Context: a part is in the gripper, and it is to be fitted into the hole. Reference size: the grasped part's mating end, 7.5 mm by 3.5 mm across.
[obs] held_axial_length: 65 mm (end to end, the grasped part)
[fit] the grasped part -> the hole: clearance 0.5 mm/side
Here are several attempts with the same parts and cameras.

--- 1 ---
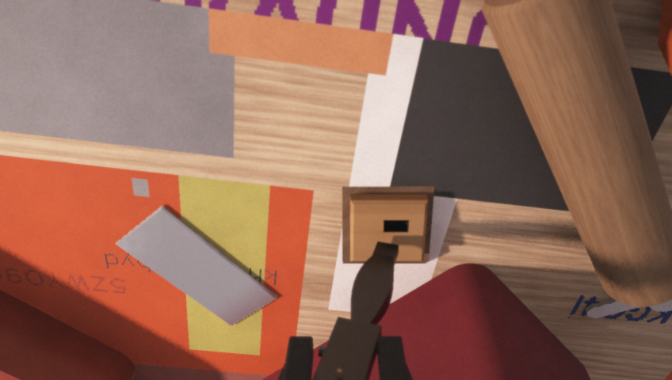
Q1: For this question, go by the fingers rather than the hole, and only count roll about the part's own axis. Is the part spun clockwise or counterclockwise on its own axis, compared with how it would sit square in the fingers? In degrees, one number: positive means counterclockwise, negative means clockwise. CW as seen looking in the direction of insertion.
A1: 2
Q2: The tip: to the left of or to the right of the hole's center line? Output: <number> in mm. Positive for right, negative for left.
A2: -4.0
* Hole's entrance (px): (396, 226)
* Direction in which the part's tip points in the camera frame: [0.29, -0.55, 0.78]

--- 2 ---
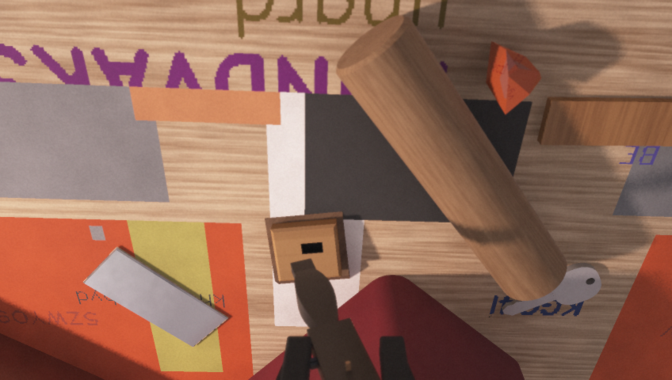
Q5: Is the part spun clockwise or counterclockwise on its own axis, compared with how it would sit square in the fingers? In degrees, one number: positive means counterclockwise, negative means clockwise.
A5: 4
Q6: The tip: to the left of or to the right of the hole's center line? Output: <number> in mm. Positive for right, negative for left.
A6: -3.1
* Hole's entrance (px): (312, 248)
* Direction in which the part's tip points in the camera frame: [-0.30, -0.40, 0.87]

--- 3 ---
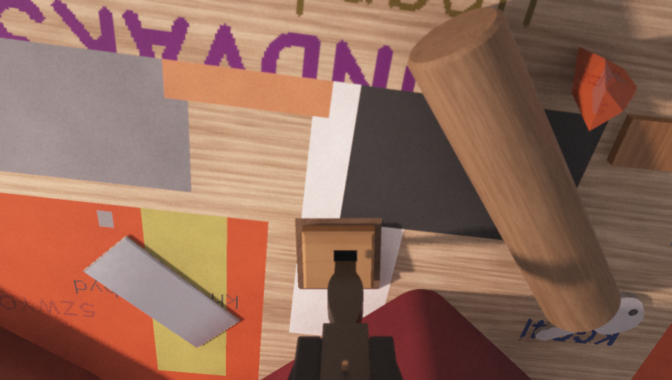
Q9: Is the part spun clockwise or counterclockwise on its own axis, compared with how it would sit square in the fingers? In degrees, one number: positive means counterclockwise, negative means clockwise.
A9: 0
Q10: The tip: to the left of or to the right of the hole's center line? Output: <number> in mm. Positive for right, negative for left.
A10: 0.0
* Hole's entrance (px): (345, 255)
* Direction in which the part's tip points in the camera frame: [0.00, -0.38, 0.92]

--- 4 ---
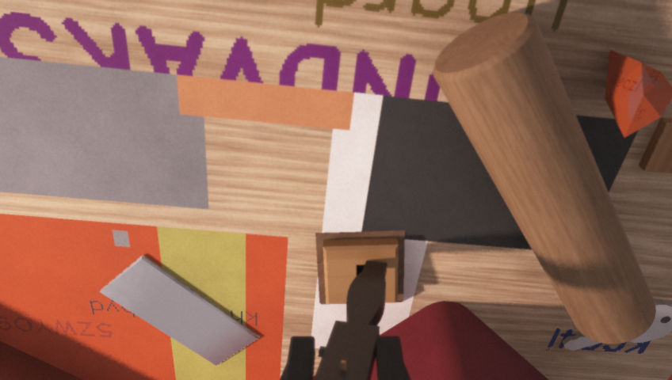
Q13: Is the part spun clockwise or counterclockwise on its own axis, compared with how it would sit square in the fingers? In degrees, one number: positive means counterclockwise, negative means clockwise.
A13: 0
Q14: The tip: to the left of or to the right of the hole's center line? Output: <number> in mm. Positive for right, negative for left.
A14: 3.0
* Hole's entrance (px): (368, 270)
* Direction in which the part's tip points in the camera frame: [0.21, -0.38, 0.90]

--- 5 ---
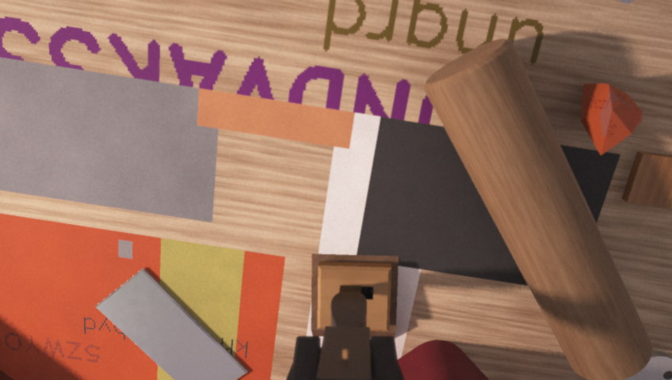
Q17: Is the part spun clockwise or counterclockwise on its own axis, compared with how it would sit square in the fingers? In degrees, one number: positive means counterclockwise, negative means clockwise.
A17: 0
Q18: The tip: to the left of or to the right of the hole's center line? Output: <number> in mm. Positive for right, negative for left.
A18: -3.9
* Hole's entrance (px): (361, 292)
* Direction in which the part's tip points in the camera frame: [0.03, -0.17, 0.98]

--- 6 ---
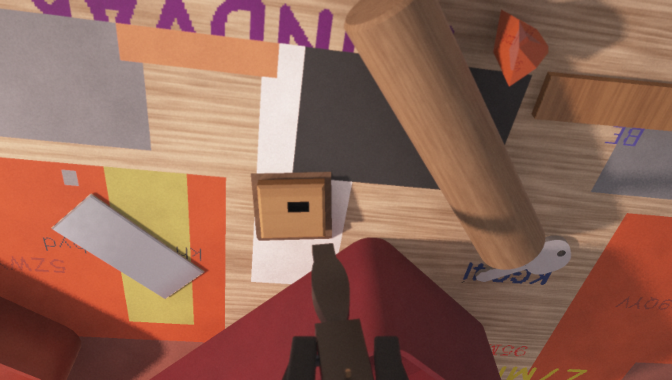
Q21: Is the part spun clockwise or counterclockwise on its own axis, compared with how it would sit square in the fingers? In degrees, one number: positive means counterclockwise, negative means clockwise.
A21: -1
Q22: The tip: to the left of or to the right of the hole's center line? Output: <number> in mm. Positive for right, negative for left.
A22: 9.3
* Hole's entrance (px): (298, 207)
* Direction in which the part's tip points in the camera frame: [-0.15, -0.54, 0.83]

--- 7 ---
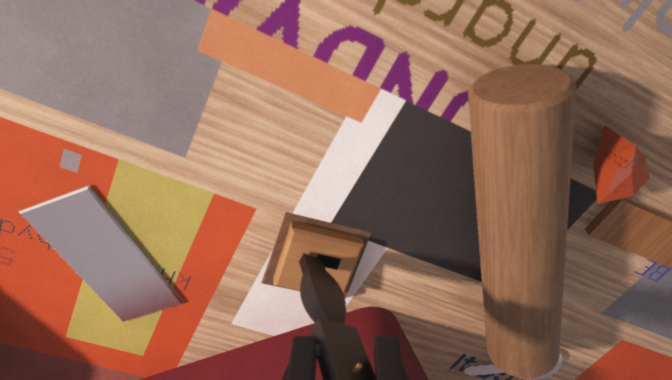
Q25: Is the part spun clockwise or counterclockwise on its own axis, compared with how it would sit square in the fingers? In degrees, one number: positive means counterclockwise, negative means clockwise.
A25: -30
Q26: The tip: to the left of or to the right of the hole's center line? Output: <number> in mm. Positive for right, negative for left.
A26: -6.0
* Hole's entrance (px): (327, 262)
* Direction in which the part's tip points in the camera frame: [-0.24, -0.44, 0.87]

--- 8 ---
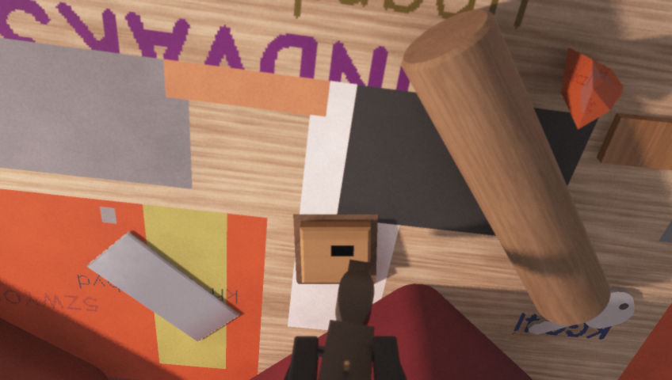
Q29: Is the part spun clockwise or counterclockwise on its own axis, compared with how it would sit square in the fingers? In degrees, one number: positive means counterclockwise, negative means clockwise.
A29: -7
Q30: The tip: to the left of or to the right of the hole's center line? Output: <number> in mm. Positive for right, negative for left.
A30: 6.1
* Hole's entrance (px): (342, 251)
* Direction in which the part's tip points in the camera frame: [0.09, -0.39, 0.92]
